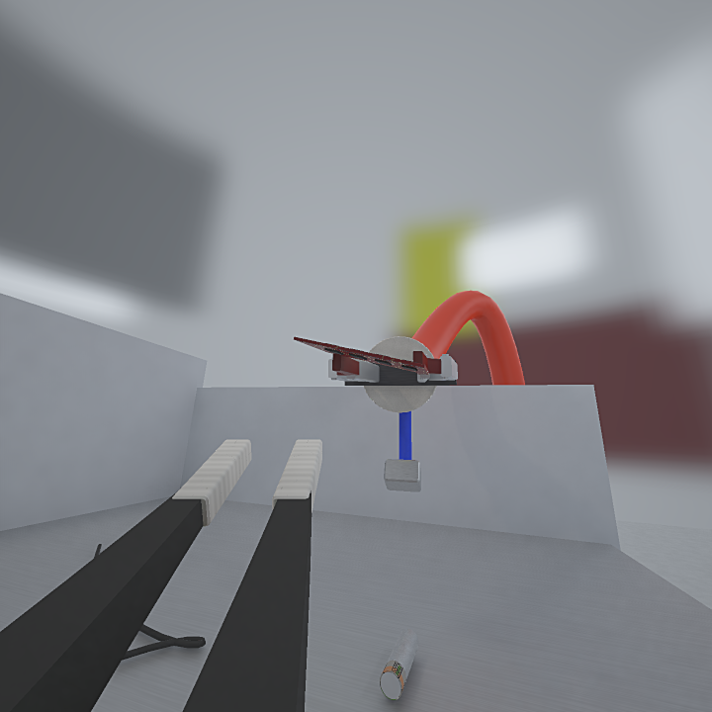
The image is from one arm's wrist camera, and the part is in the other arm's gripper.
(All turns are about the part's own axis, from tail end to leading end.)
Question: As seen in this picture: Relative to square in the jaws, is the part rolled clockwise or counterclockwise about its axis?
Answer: Clockwise
